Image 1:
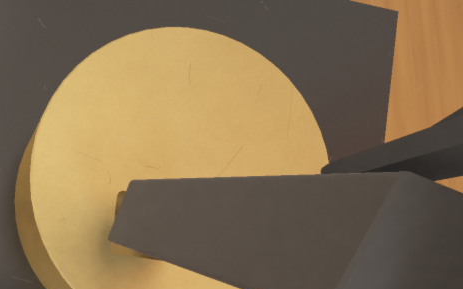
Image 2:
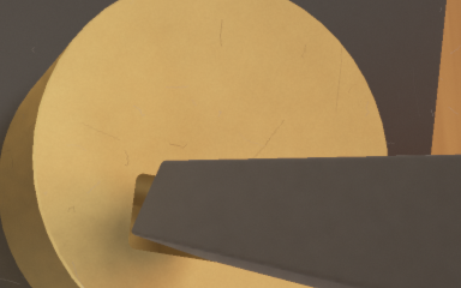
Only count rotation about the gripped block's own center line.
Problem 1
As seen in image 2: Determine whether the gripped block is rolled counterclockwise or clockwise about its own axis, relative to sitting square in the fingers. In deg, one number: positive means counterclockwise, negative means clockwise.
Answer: -16.9
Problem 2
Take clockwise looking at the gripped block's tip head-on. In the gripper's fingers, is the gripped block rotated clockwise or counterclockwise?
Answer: Counterclockwise
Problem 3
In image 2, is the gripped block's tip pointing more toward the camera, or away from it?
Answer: Away
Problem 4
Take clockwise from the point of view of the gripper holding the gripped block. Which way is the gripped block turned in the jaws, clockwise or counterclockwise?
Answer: Clockwise
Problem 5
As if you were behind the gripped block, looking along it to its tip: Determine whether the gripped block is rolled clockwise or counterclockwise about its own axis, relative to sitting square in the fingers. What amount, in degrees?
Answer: Clockwise, 16.9 deg
